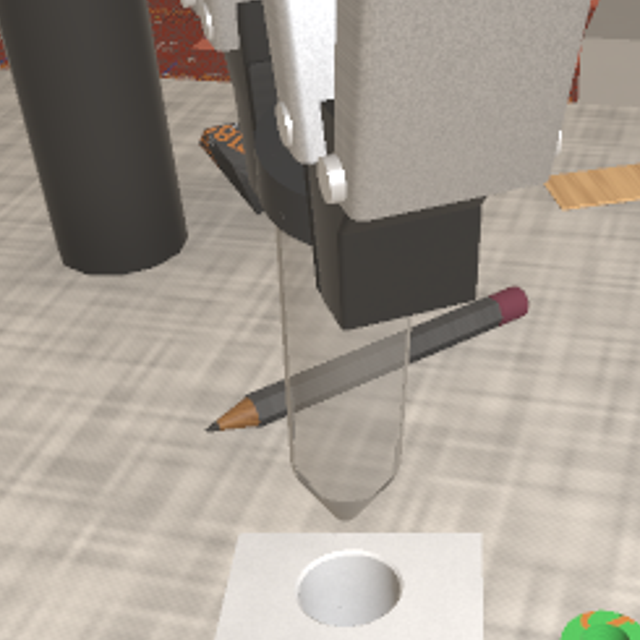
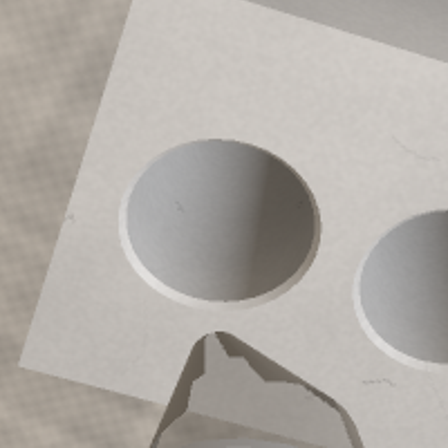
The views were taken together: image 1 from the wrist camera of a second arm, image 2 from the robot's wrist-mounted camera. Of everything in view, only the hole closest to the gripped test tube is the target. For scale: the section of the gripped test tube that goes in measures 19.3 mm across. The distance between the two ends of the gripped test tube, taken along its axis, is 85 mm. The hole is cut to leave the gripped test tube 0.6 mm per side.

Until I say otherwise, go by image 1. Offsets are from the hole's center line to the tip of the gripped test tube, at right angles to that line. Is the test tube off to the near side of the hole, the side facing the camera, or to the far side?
near

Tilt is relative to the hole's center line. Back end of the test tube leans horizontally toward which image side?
Right

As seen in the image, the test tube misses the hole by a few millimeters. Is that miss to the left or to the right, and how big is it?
To the right, 1 mm

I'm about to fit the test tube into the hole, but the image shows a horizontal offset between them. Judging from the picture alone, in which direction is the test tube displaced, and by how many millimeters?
Right, 1 mm.

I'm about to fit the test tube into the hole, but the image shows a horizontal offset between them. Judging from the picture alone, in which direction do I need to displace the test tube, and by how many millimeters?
Left, 1 mm.

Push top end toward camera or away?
away

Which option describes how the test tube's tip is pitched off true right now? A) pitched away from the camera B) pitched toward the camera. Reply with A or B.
A

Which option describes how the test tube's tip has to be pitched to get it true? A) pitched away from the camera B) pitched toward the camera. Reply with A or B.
B
